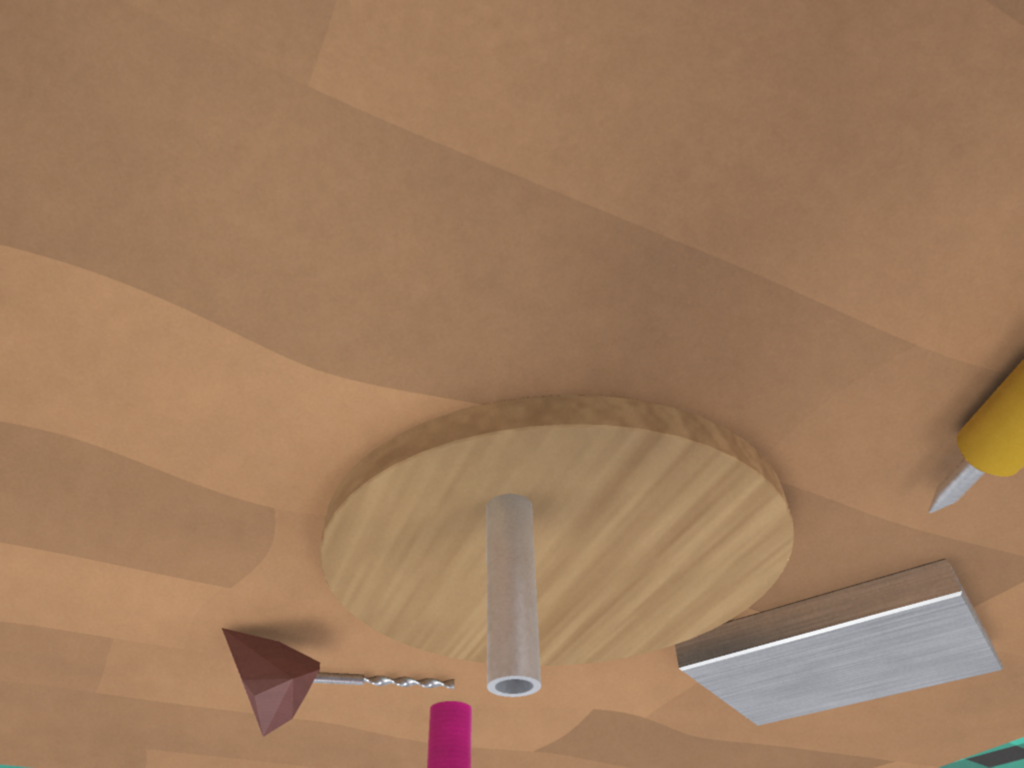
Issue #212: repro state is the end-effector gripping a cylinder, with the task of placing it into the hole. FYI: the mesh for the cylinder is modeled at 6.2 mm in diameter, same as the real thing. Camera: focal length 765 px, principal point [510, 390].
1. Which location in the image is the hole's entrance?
[514, 686]

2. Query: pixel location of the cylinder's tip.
[450, 708]

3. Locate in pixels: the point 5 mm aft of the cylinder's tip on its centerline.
[449, 744]

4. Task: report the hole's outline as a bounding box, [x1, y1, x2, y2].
[494, 679, 533, 693]

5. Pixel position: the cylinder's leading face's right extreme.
[472, 708]

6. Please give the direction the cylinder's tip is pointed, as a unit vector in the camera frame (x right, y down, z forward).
[-0.02, -0.74, 0.68]

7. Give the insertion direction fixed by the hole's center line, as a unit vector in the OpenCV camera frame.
[-0.02, -0.74, 0.67]

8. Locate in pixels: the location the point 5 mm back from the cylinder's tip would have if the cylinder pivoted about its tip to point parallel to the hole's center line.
[449, 744]

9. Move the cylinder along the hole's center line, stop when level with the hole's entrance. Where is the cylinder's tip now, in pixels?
[452, 644]

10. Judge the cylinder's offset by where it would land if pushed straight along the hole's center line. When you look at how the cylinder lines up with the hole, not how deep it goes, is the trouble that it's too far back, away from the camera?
No

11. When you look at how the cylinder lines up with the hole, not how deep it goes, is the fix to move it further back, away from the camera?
Yes

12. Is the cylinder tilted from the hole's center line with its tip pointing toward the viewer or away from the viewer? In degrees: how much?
0°
